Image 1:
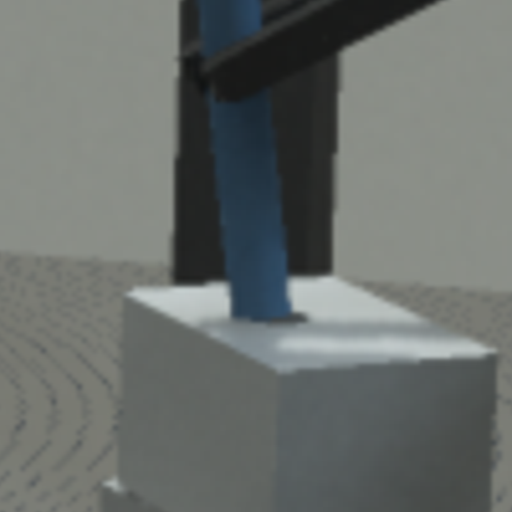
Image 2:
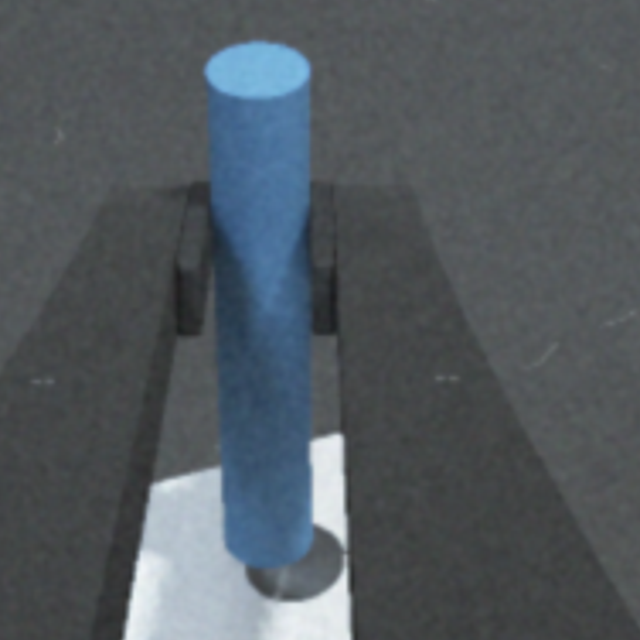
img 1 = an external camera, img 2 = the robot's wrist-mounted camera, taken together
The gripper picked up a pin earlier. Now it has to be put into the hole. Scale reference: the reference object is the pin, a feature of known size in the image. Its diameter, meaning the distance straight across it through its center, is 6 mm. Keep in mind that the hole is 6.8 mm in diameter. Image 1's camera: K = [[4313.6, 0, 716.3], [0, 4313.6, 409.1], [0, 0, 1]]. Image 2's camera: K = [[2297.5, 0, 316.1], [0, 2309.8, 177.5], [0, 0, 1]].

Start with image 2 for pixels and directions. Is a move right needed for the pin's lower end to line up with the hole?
Yes
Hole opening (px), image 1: (275, 316)
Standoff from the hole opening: 1 mm
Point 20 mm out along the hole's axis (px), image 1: (283, 118)
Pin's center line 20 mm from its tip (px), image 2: (262, 297)
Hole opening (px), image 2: (295, 561)
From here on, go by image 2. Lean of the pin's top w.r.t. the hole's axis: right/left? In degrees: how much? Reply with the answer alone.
6 degrees right
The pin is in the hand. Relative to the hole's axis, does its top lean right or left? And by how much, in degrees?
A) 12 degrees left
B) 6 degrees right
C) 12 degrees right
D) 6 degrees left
B
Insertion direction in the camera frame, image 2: [0.10, 0.74, 0.66]
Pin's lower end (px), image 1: (261, 314)
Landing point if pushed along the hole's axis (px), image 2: (269, 542)
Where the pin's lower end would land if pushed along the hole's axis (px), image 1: (261, 320)
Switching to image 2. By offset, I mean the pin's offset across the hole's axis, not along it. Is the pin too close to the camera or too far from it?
Too far
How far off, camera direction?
2 mm too far from the camera.
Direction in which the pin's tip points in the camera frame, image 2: [0.00, 0.82, 0.57]
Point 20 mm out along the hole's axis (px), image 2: (261, 351)
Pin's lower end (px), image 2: (268, 536)
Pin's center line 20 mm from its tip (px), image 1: (240, 114)
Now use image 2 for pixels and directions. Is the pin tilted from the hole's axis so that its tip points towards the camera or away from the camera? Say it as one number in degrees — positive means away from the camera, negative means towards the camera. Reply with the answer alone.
-6
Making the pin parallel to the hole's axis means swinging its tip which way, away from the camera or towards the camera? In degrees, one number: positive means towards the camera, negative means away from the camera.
-6
